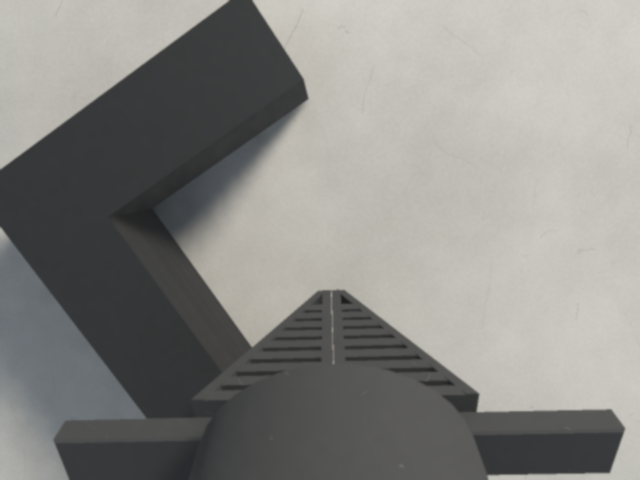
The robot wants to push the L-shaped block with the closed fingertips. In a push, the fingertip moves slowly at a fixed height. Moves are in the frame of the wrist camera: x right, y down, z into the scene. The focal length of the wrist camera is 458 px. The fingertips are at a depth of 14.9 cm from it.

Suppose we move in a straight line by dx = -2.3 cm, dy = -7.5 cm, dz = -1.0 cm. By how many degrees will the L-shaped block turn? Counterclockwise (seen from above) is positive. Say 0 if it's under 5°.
19
